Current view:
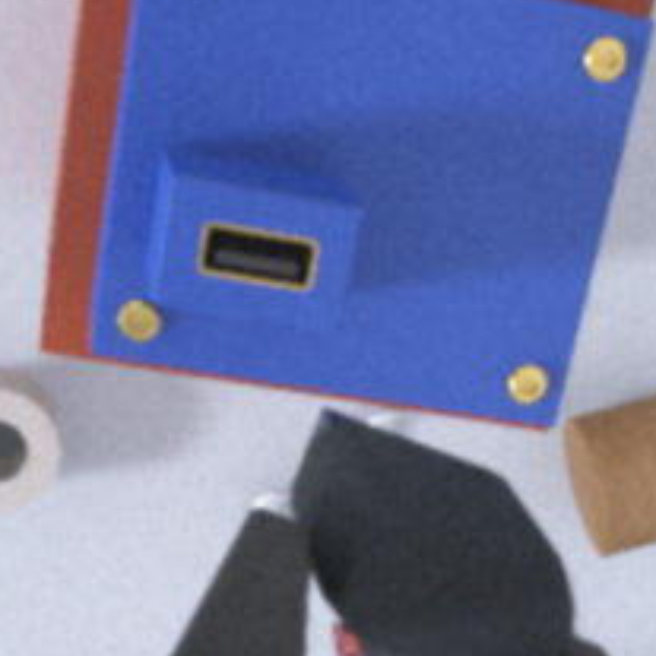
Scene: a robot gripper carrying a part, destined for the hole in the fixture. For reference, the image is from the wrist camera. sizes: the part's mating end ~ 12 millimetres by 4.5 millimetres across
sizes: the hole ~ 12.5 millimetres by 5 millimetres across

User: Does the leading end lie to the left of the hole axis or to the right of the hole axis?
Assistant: Right

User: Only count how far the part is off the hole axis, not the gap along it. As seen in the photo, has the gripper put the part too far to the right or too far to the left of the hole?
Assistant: It has put it too far to the right.

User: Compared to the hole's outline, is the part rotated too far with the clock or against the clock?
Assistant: with

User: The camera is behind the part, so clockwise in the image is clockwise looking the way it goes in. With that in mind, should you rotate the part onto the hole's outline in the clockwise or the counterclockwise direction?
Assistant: Rotate it in the counterclockwise direction.

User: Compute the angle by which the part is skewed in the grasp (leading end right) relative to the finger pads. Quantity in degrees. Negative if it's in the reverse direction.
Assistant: -9

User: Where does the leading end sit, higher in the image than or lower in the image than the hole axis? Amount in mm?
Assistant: Lower, 4 mm
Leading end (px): x=378, y=454
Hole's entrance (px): x=258, y=256
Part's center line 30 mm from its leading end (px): x=447, y=587
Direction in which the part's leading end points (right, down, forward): [-0.14, -0.42, 0.90]
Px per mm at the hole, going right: 8.6
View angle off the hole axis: 12°
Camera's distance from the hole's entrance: 20.7 cm
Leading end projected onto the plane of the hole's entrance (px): x=291, y=286
